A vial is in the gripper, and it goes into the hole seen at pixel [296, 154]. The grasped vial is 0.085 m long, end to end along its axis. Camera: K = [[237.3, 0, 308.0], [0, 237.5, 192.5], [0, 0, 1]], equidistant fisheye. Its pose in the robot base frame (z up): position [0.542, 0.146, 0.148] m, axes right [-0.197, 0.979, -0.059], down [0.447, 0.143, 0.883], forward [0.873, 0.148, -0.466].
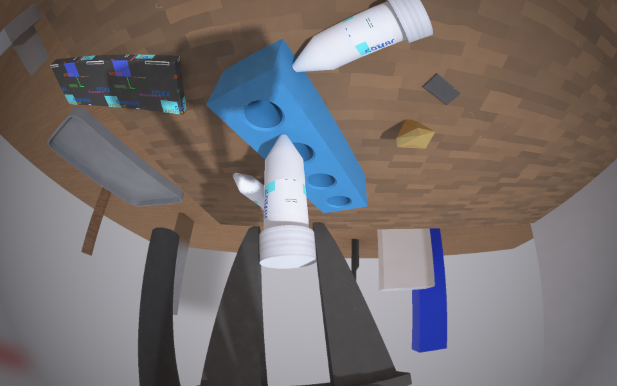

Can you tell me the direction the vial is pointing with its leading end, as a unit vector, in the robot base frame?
[0.06, -0.13, -0.99]

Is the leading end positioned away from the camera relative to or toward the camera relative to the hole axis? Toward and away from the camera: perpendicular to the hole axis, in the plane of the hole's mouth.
toward

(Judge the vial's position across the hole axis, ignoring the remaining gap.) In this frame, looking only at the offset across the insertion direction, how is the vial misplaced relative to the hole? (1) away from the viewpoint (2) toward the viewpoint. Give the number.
2

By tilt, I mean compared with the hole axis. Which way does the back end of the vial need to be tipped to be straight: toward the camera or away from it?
The back end needs to be tipped away from the camera.

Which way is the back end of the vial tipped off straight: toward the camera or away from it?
The back end is tipped toward the camera.

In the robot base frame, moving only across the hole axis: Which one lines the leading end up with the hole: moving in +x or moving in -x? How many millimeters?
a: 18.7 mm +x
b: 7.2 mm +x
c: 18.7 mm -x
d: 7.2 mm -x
a

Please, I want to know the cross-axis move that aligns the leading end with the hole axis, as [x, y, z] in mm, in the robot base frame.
[18.7, 12.1, 0.0]

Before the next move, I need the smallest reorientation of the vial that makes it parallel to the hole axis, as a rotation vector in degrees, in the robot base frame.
[7, 3, 0]

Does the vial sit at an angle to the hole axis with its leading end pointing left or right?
left

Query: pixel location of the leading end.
x=283, y=137

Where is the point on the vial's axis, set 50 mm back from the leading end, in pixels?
x=285, y=202

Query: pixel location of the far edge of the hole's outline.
x=295, y=163

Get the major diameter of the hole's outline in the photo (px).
33 px

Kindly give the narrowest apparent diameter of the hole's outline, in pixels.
20 px

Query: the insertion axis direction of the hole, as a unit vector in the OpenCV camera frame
[0.06, -0.88, 0.47]

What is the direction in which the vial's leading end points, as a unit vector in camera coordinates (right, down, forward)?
[-0.08, -0.87, 0.49]

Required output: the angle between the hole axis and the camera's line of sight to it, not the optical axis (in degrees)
53°

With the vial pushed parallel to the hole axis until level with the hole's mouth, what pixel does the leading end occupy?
x=283, y=135
